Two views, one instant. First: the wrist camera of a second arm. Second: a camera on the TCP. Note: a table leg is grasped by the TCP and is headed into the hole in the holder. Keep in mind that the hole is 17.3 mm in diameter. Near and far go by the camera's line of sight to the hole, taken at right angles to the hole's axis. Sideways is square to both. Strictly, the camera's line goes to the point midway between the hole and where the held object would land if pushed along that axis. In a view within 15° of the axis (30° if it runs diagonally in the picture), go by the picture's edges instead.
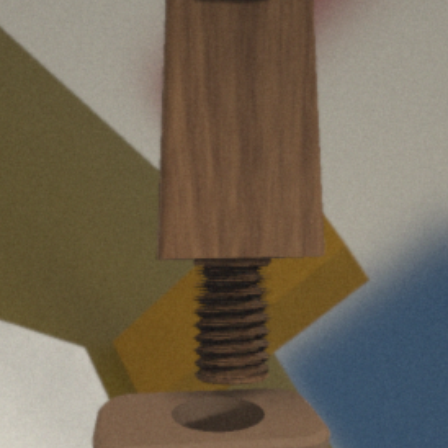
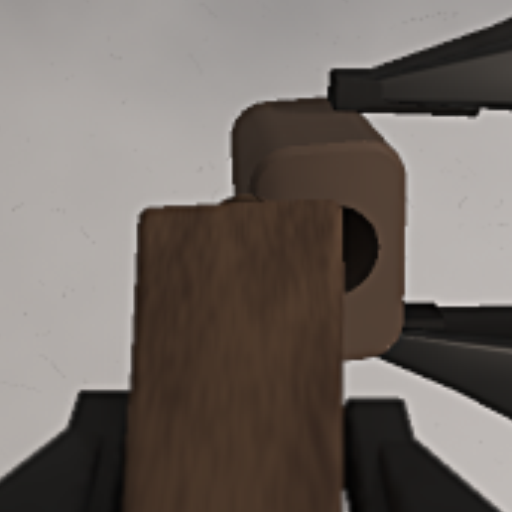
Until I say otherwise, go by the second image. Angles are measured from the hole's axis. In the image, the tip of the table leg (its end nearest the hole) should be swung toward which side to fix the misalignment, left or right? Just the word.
left

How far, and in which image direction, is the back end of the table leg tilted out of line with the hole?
6° to the left
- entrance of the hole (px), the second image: (330, 251)
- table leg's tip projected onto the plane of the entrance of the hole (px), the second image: (244, 233)
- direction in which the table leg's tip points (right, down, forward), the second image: [0.03, -0.41, 0.91]
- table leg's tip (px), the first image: (231, 377)

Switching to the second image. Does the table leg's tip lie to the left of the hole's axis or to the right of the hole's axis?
left

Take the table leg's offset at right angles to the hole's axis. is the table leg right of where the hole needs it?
no
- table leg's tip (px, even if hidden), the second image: (245, 237)
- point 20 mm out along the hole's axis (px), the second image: (354, 300)
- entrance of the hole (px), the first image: (218, 413)

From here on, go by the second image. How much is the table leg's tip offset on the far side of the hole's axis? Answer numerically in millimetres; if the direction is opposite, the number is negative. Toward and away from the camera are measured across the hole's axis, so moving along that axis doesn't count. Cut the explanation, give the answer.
-9.3

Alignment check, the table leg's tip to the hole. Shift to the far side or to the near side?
far side
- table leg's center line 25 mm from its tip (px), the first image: (231, 249)
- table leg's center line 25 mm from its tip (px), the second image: (243, 300)
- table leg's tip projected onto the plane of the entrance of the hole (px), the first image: (231, 385)
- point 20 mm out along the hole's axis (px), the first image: (218, 302)
